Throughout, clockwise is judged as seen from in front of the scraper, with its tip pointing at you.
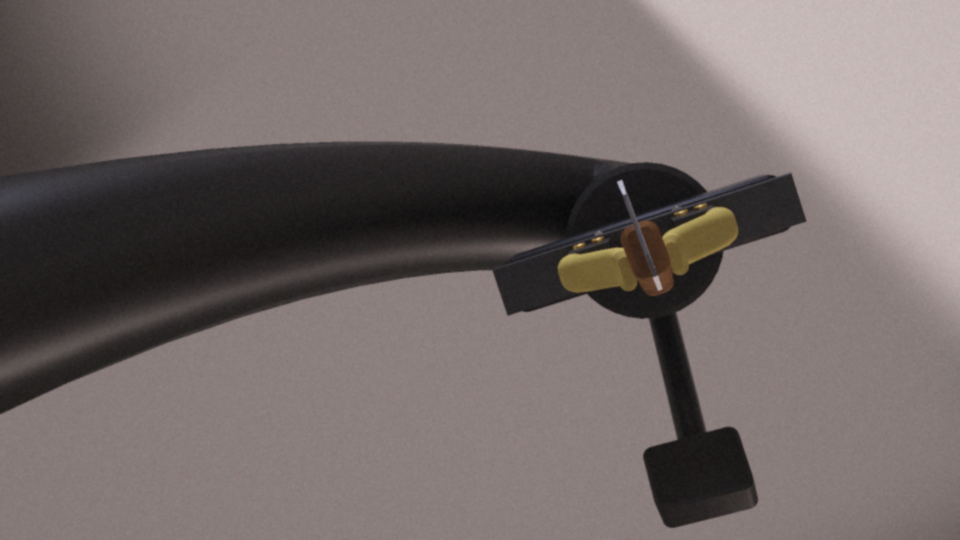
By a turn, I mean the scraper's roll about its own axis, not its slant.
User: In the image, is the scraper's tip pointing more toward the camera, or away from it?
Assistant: Toward
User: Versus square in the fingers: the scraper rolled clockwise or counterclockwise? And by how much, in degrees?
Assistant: Counterclockwise, 3 degrees
